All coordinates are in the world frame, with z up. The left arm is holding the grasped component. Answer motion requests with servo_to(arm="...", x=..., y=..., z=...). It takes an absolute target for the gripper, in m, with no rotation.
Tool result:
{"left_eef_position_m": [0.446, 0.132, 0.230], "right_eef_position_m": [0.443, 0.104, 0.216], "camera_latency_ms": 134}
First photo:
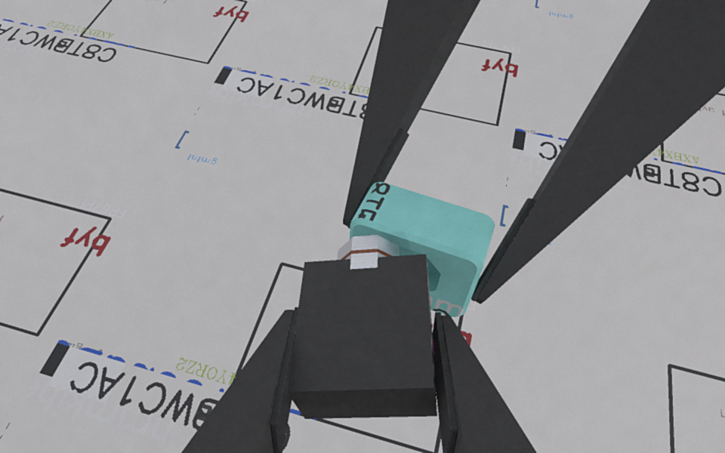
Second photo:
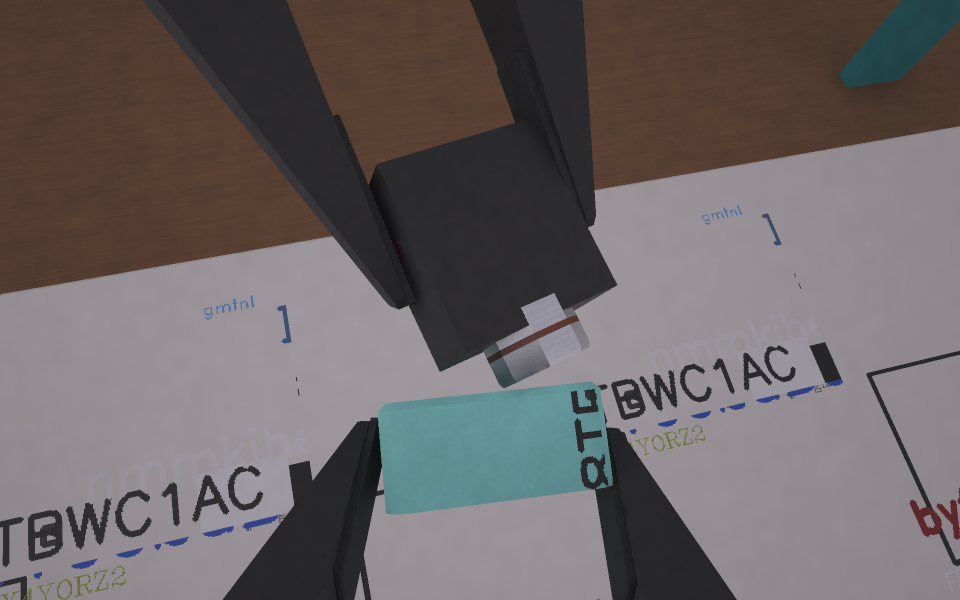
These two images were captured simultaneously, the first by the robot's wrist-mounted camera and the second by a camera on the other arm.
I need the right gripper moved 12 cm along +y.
servo_to(arm="right", x=0.443, y=0.224, z=0.216)
